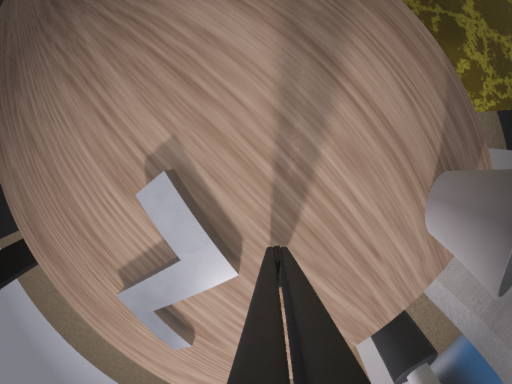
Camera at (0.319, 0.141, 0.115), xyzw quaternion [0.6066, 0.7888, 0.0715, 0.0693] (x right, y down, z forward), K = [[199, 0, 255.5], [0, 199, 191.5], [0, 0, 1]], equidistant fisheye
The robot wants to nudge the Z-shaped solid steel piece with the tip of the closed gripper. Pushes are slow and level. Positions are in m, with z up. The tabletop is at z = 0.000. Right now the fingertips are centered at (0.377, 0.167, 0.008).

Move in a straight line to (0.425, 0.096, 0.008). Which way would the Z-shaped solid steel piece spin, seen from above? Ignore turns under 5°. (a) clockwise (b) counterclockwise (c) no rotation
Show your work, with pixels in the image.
The push goes from (276, 258) to (162, 284).
In the image, it goes mostly left.
The center of mass is at (168, 284).
The push's line passes through the center of mass.
Pushing left, through the center of mass, slides it with almost no turn.
Answer: c

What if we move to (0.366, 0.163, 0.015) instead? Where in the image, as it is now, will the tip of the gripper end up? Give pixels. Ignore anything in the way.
(275, 246)

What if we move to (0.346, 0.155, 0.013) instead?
(271, 207)
